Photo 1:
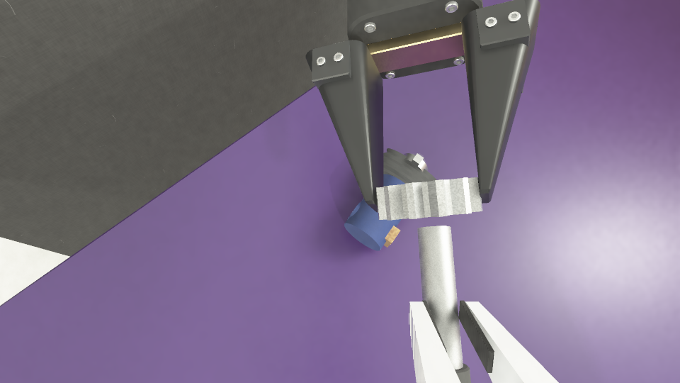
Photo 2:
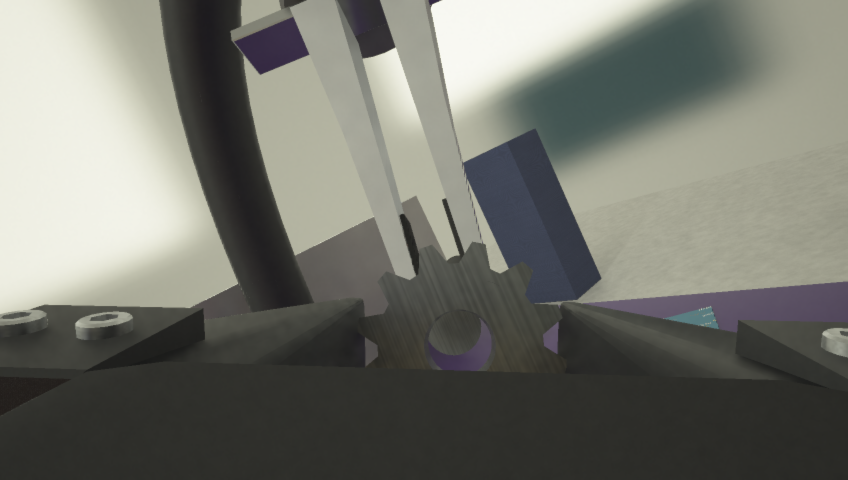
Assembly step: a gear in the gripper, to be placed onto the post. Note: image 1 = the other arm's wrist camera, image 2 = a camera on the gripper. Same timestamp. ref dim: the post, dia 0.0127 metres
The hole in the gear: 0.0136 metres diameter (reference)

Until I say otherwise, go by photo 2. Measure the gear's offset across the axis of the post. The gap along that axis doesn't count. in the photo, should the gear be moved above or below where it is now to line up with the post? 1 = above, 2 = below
1

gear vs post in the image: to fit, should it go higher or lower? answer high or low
high

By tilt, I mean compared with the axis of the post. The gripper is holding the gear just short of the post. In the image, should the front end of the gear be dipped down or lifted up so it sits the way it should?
up

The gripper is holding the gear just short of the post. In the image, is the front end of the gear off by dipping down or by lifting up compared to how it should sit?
down

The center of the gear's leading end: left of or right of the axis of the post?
right
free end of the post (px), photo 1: [433, 227]
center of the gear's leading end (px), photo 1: [429, 214]
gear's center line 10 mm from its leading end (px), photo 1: [426, 189]
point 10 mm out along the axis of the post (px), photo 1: [431, 202]
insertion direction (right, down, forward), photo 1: [0.03, 0.98, -0.21]
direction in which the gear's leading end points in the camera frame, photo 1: [0.10, 0.99, -0.05]
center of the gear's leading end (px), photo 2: [459, 342]
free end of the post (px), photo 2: [453, 327]
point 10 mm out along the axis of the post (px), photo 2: [452, 336]
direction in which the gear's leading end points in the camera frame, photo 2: [0.07, 0.15, 0.99]
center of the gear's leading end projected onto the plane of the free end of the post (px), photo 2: [460, 337]
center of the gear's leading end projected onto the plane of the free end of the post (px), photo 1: [430, 228]

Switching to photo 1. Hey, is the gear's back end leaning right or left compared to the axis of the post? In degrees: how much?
left, 2 deg

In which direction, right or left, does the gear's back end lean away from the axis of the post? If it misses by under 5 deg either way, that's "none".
none
